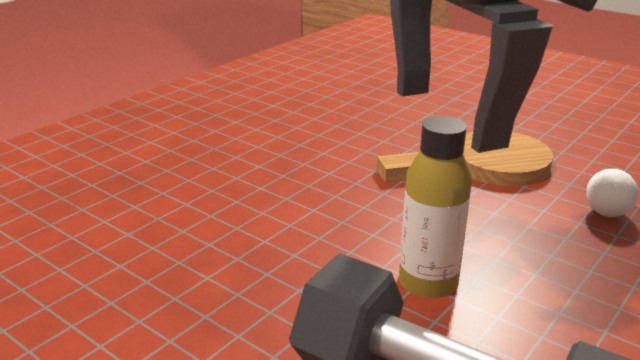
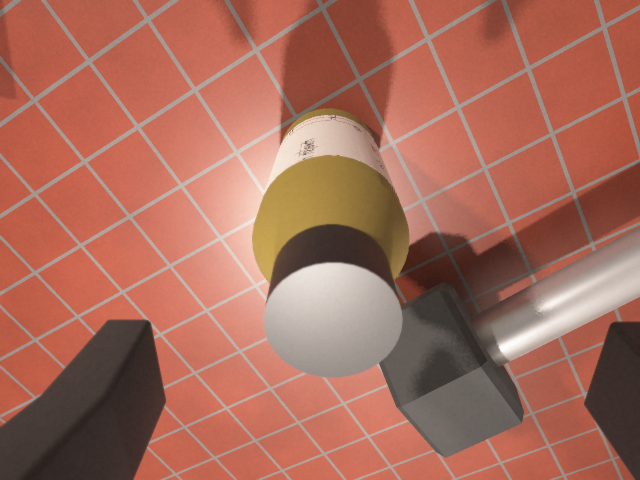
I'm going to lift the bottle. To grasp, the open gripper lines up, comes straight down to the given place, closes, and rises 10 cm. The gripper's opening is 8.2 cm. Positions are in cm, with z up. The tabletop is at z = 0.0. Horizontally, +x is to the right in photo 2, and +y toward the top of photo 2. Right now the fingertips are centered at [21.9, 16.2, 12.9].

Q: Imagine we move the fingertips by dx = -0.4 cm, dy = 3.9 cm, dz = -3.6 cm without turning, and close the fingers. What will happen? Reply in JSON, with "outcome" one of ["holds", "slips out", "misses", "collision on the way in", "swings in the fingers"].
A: {"outcome": "misses"}

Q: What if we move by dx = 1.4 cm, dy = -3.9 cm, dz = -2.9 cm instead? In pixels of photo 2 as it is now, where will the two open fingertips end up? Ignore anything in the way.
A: [262, 404] and [554, 406]

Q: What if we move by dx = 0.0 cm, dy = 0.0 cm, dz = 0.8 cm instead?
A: [145, 393] and [619, 396]
